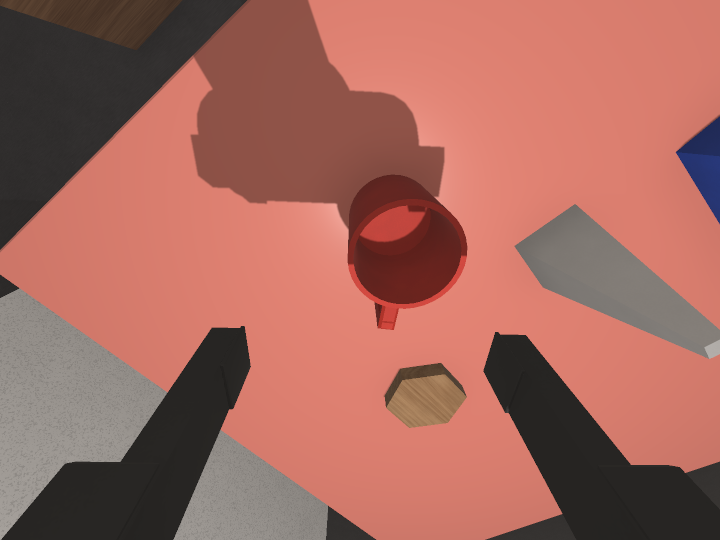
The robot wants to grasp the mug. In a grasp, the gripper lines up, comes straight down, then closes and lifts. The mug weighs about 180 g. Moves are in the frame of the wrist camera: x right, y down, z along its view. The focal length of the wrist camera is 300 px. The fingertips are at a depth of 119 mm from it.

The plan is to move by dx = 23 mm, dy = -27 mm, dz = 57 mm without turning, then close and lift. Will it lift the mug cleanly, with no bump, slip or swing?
No

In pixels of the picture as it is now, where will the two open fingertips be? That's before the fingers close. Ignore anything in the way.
(324, 274) and (486, 279)

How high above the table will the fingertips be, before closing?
86 mm

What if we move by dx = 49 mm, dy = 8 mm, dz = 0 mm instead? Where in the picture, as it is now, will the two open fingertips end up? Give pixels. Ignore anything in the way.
(372, 367) and (609, 372)

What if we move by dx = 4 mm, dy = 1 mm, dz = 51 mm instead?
(289, 324) and (458, 329)

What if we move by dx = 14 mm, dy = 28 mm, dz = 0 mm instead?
(283, 418) and (522, 421)

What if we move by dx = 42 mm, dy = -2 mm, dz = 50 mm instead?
(357, 319) and (524, 323)

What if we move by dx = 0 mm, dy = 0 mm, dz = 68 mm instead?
(289, 318) and (442, 322)

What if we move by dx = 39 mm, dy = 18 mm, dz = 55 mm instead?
(351, 353) and (514, 356)

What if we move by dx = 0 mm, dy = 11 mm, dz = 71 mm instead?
(290, 336) and (441, 339)
